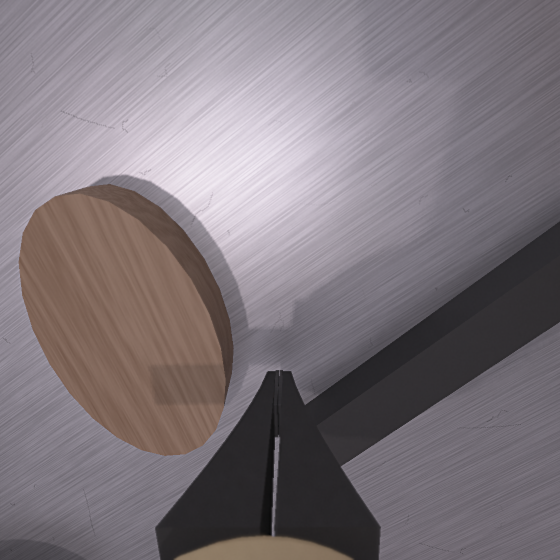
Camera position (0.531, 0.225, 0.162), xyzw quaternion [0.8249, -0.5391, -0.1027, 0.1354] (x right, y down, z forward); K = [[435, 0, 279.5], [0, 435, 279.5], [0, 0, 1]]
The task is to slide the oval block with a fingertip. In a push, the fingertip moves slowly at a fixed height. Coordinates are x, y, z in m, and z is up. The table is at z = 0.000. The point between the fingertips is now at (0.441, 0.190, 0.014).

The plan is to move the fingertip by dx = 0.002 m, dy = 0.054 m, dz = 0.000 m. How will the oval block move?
It slides along with almost no turn.

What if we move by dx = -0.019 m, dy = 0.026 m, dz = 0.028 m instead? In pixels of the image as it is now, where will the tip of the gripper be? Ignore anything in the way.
(186, 446)
